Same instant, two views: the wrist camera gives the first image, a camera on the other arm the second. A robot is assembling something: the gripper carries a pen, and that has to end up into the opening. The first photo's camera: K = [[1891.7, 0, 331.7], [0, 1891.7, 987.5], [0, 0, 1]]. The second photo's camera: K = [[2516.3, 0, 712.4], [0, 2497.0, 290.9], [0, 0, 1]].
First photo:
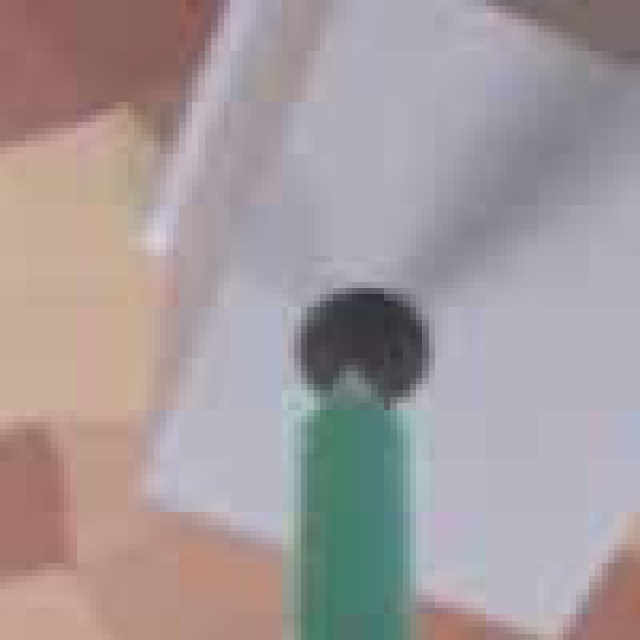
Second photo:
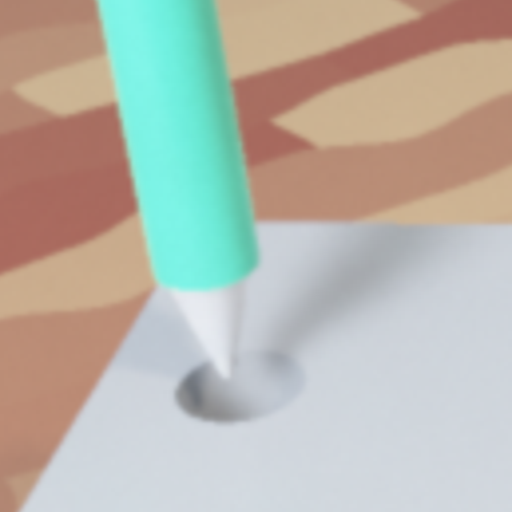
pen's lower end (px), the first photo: [352, 369]
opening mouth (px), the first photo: [364, 351]
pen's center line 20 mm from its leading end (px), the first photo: [352, 484]
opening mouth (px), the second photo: [241, 386]
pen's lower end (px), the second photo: [228, 375]
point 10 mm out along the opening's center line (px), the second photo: [226, 306]
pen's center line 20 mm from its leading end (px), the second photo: [197, 211]
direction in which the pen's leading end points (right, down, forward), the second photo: [0.06, 0.85, 0.52]
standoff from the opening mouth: 2.1 mm
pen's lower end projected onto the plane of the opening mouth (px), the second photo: [231, 392]
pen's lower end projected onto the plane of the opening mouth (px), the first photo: [352, 358]

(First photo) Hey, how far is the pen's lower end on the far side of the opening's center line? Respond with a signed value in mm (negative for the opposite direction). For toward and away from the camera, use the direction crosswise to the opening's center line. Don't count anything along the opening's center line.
+0.8

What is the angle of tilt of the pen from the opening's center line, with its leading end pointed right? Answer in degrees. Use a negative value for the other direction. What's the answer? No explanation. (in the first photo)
0

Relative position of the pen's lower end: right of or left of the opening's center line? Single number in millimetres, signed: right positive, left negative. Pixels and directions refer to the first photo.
-1.1

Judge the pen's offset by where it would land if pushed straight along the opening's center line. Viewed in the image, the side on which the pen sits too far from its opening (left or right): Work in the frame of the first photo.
Left

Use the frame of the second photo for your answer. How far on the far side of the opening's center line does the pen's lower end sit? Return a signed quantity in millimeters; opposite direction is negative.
-0.8
